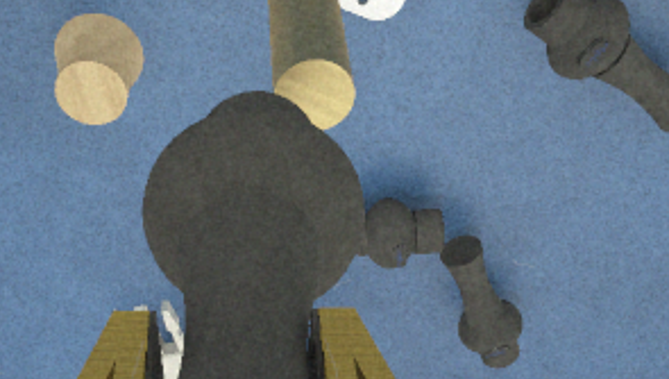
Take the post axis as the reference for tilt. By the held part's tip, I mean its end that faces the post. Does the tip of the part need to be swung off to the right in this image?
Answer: No.
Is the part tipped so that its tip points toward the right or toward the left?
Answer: Its tip points toward the right.
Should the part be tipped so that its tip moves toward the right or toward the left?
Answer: Its tip should move toward the left.
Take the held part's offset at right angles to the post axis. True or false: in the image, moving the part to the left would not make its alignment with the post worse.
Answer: False
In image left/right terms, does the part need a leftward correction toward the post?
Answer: No
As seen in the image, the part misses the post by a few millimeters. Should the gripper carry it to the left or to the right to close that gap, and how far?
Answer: To the right, 9.6 mm
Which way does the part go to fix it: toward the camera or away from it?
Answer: Toward the camera, 1.2 mm.
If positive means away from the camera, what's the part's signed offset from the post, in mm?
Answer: +1.2 mm
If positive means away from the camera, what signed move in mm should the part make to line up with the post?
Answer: -1.2 mm
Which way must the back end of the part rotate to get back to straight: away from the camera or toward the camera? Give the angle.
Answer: Away from the camera, 10°
